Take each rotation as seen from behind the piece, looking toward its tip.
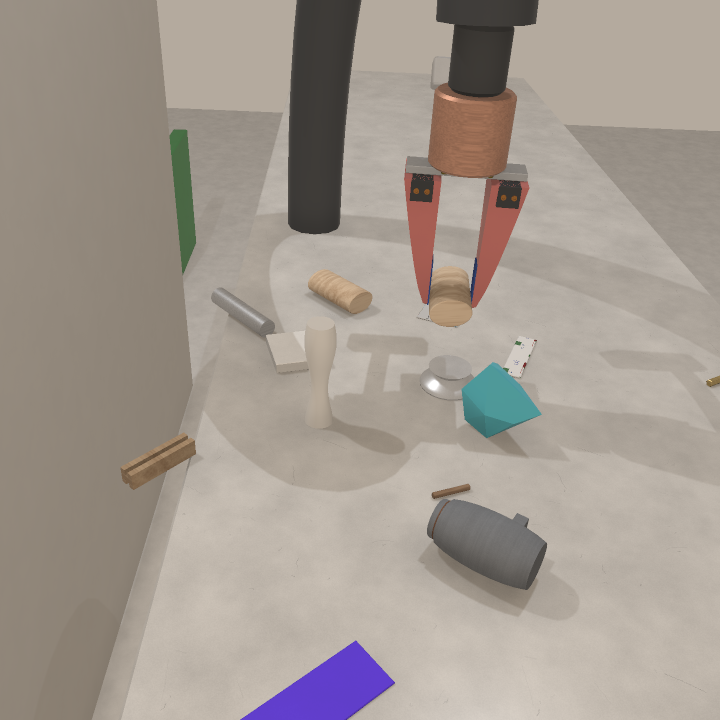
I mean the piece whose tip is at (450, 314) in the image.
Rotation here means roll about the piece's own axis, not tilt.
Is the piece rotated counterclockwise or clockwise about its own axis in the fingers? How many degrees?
clockwise, 9 degrees
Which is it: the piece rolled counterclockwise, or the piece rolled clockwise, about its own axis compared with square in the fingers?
clockwise
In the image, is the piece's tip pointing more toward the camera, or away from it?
toward
